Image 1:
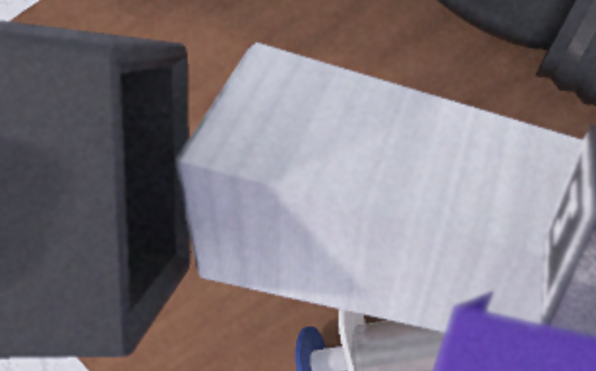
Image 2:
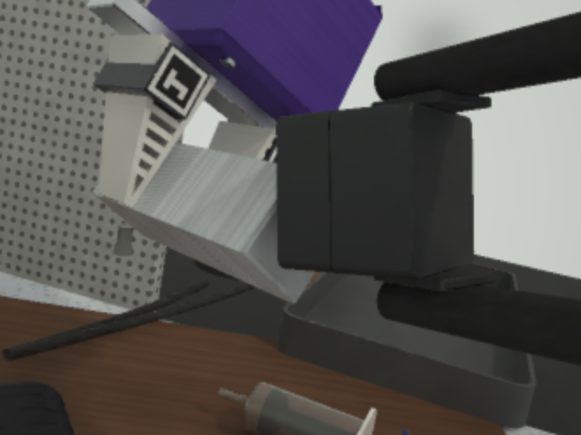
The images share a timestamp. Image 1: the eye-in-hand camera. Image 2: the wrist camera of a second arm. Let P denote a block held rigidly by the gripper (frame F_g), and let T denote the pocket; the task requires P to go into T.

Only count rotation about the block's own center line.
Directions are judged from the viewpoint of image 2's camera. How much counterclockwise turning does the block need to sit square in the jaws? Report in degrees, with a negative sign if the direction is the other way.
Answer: 11
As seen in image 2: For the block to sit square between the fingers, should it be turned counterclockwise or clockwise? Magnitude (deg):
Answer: Counterclockwise, 11°
